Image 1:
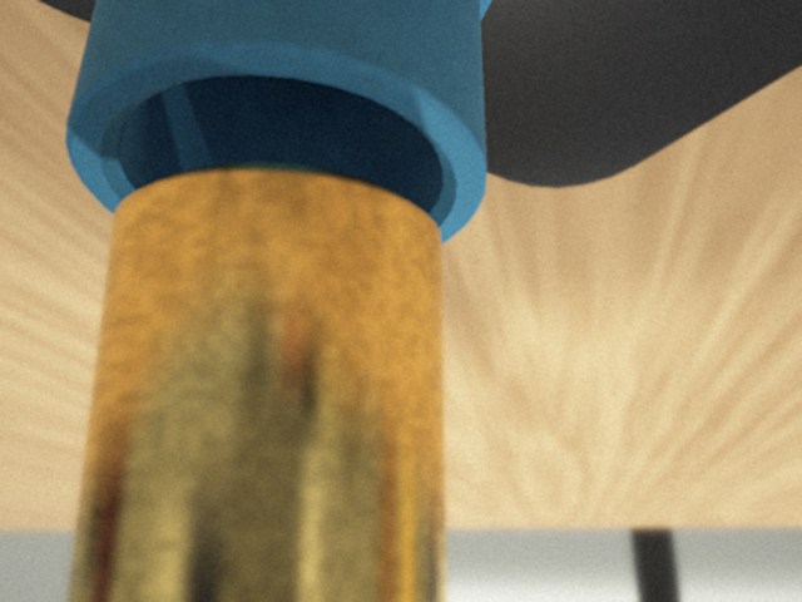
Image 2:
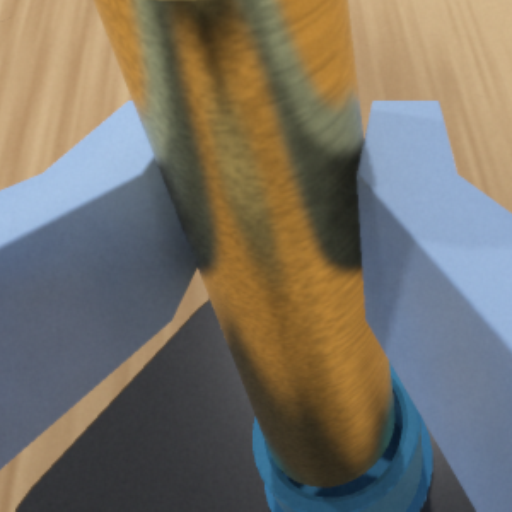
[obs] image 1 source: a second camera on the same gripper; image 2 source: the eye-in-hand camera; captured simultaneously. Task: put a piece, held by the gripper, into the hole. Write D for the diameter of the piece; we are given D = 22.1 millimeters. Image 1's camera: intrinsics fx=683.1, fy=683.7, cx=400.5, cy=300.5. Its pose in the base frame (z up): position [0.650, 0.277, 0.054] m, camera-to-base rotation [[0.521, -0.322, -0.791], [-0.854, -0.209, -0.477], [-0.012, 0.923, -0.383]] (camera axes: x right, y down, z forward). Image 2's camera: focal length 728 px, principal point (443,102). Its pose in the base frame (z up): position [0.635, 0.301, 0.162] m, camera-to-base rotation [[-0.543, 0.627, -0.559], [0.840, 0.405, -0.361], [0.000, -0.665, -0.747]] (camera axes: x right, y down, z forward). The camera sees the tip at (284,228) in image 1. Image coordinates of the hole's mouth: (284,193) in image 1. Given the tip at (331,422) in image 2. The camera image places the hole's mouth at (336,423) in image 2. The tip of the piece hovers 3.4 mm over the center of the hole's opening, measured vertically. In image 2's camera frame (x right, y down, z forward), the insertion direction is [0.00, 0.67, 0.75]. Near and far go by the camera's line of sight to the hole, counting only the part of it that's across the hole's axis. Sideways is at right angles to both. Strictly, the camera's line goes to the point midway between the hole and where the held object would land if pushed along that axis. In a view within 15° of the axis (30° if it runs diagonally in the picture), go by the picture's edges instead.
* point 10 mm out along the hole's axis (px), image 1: (273,320)
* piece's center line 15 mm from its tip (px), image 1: (273,446)
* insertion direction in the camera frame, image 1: [0.01, -0.92, 0.38]
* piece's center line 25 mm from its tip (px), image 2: (312,345)
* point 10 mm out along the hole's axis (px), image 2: (329,403)
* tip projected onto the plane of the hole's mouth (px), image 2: (333,428)
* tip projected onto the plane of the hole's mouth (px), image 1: (287,186)
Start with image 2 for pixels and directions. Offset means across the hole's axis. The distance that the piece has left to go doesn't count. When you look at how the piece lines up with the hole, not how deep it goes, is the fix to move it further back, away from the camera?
Yes
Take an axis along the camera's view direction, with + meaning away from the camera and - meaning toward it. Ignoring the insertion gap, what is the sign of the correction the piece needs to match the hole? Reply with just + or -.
+
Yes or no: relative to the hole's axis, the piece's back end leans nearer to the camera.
no
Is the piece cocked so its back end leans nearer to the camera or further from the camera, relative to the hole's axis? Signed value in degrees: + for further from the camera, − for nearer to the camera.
6
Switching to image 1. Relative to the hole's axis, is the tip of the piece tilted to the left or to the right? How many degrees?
2 degrees left
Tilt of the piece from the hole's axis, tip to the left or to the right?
left
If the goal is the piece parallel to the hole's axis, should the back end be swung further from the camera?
no
